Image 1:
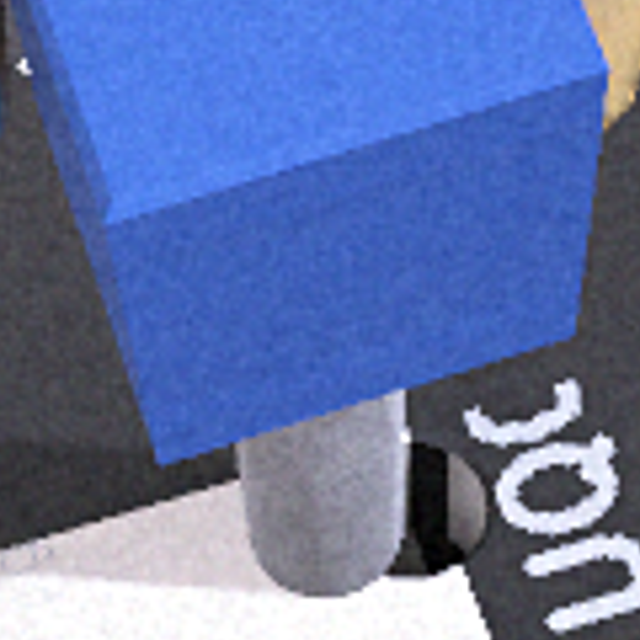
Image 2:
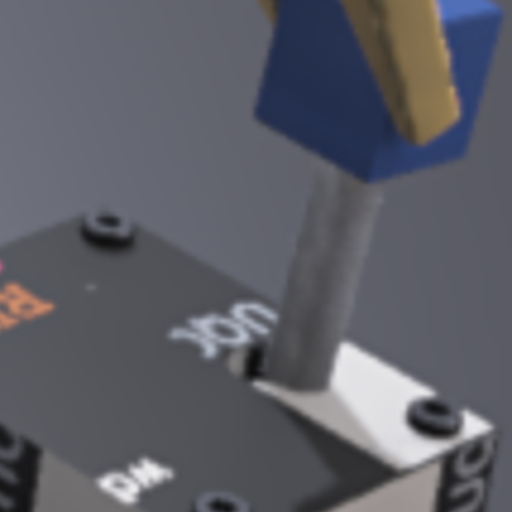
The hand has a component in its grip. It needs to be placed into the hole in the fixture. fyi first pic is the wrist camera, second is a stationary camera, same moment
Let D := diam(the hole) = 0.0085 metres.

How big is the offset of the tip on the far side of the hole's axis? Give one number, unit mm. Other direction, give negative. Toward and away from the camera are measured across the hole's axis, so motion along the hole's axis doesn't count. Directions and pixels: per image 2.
-2.7

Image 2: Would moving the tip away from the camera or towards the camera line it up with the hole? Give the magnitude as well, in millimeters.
away, 2.7 mm

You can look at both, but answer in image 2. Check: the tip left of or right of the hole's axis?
right

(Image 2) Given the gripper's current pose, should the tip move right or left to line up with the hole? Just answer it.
left

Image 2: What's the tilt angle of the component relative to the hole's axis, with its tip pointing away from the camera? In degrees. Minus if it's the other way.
-3

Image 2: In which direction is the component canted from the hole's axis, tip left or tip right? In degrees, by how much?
left, 5 deg

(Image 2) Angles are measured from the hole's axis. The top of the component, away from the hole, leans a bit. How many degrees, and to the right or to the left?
5° to the right
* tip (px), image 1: (325, 528)
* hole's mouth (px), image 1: (408, 505)
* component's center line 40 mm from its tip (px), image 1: (289, 89)
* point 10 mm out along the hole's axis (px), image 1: (407, 402)
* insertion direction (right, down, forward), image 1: [0.04, 0.36, 0.93]
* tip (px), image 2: (296, 376)
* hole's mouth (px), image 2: (264, 363)
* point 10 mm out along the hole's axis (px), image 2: (276, 288)
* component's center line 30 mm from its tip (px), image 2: (356, 144)
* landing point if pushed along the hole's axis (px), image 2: (295, 380)
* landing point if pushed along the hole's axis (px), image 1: (325, 533)

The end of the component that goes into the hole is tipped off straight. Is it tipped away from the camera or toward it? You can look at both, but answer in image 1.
away

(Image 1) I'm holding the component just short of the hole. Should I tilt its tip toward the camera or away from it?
Toward the camera.

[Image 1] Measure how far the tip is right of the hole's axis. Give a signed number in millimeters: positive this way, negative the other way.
-4.5

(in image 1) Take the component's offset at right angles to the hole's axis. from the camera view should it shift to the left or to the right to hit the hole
to the right
